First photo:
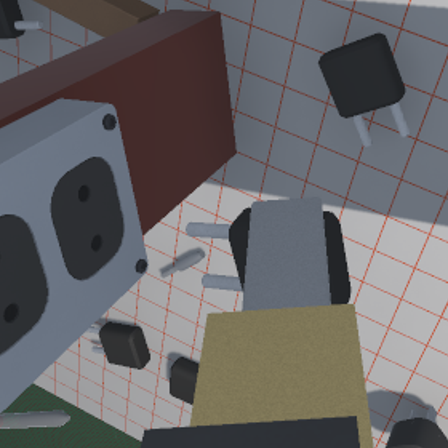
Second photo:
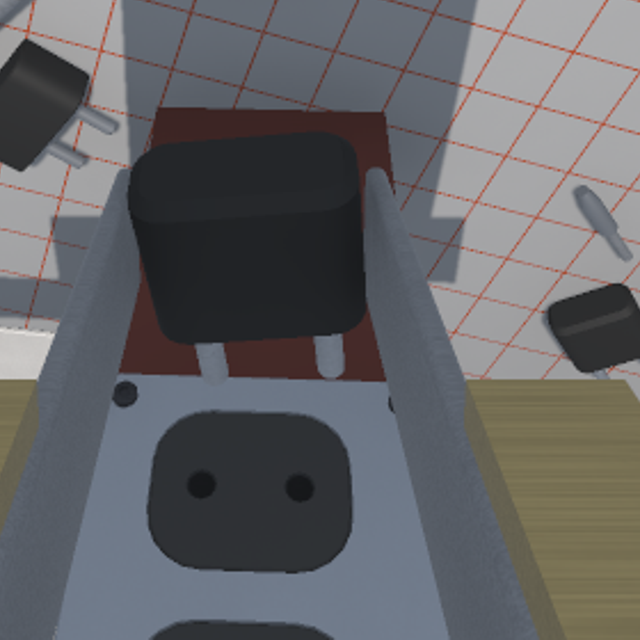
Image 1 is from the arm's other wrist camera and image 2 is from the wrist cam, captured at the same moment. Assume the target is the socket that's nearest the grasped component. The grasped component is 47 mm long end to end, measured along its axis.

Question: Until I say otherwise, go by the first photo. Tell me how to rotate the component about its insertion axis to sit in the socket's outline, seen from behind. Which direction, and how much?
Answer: Clockwise, 1.9 degrees
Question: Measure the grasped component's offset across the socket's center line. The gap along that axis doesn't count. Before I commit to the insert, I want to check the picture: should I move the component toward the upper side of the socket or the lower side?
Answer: Move it toward the upper side in the picture.
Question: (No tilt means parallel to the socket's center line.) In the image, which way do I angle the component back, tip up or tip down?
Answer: Tip up
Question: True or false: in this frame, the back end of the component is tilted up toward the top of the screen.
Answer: True
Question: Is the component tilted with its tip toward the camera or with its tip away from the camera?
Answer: It's tilted 3.6° with its tip away from the camera.
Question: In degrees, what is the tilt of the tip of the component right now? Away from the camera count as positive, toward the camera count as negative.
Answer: +3.6°
